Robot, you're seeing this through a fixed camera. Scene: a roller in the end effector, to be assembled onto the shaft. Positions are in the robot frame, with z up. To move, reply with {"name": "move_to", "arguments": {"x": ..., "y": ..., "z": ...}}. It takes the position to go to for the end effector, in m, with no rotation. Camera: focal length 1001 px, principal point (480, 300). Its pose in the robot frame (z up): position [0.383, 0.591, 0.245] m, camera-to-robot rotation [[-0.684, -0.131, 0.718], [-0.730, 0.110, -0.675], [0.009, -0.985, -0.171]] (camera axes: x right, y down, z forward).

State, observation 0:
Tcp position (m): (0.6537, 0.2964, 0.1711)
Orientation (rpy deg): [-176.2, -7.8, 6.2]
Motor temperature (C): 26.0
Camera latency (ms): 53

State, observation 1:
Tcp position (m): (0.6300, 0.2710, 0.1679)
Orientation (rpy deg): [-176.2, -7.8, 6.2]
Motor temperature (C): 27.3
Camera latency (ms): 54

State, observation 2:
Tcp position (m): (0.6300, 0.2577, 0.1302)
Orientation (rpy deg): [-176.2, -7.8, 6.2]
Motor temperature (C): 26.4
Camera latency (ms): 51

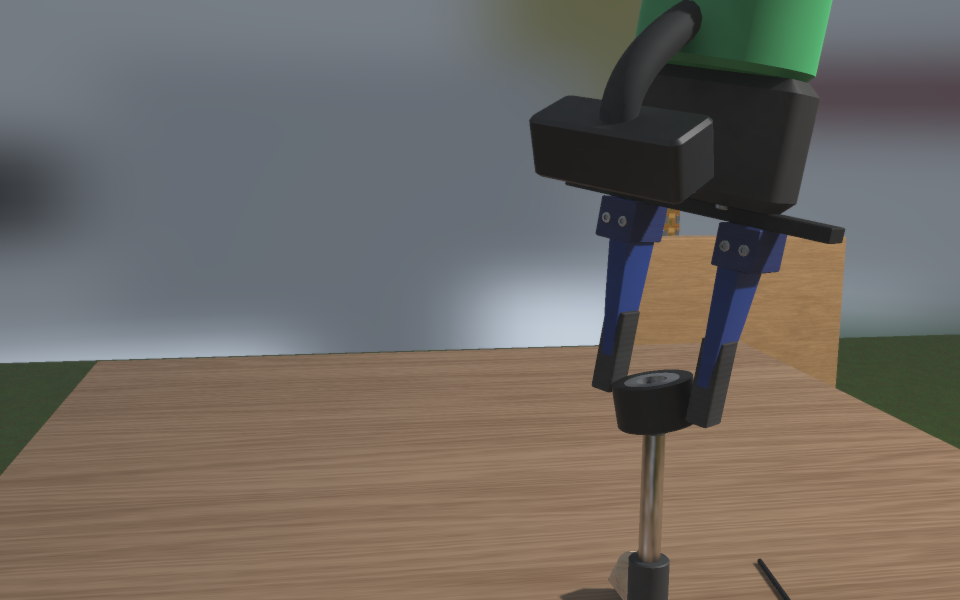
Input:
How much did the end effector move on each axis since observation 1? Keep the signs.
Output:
(0.0000, -0.0133, -0.0377)
